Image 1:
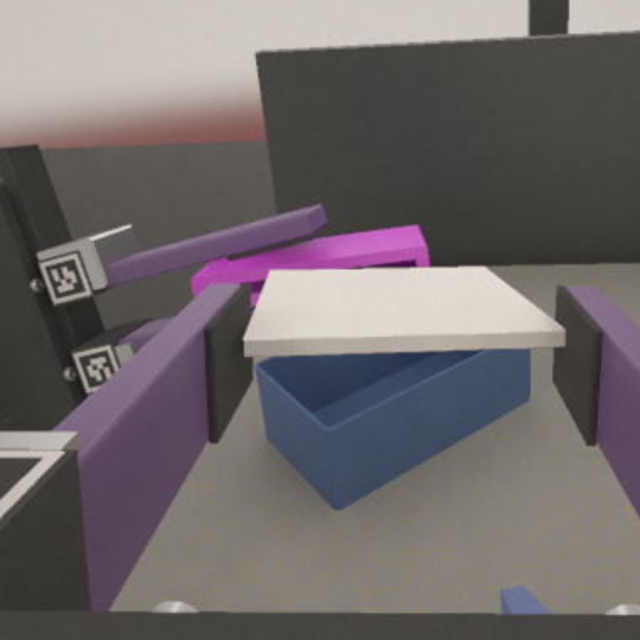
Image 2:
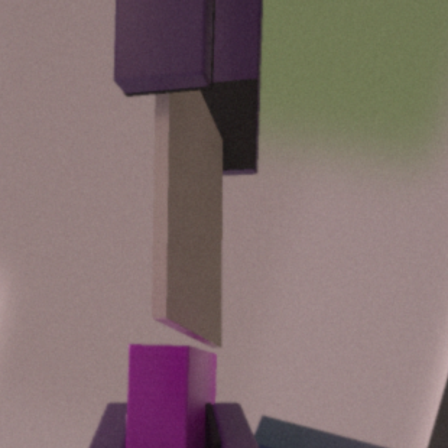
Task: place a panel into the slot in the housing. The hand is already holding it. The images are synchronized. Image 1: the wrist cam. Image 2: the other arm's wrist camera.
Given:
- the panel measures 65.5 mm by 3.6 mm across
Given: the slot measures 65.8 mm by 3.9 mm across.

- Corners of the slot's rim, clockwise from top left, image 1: [205, 288], [416, 259], [417, 271], [207, 300]
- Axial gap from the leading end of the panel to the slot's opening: 4.7 mm

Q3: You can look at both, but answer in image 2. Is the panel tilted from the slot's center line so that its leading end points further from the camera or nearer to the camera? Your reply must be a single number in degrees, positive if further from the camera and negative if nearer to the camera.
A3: -4
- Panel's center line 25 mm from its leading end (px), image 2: [193, 250]
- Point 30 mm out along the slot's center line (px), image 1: [302, 306]
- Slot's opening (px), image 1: [312, 280]

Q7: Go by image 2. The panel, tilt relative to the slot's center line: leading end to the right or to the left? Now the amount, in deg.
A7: 1 degree right
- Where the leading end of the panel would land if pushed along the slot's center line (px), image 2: [192, 352]

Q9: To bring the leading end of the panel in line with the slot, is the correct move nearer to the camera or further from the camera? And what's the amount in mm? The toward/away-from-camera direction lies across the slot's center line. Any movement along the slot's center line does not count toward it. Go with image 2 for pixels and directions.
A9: 20.8 mm nearer

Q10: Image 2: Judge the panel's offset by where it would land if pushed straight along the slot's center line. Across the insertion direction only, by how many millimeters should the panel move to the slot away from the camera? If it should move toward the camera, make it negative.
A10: -20.8 mm
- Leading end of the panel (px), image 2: [193, 335]
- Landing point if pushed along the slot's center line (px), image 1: [379, 271]

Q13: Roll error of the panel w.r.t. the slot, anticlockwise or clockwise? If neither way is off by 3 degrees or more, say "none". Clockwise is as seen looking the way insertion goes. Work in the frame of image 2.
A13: Clockwise

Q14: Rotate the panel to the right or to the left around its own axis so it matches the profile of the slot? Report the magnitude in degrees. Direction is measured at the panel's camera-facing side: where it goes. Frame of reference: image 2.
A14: 8 degrees right
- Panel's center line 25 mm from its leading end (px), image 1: [386, 291]
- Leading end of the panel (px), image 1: [379, 274]
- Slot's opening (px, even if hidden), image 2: [183, 350]
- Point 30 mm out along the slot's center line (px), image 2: [186, 231]

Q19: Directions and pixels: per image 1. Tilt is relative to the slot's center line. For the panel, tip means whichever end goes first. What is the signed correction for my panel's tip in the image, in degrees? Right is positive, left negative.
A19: 4°
